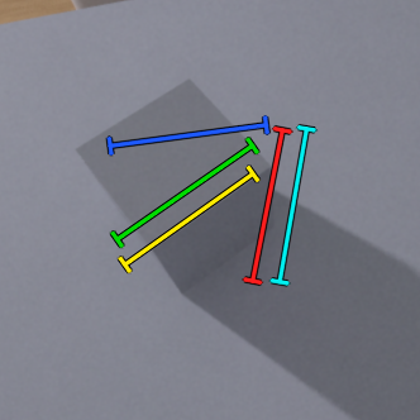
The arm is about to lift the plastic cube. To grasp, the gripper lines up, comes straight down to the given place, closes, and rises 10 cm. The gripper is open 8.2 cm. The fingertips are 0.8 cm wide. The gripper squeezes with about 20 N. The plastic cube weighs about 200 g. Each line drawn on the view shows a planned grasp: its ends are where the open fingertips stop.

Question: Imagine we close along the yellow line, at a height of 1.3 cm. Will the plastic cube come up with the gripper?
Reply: Yes
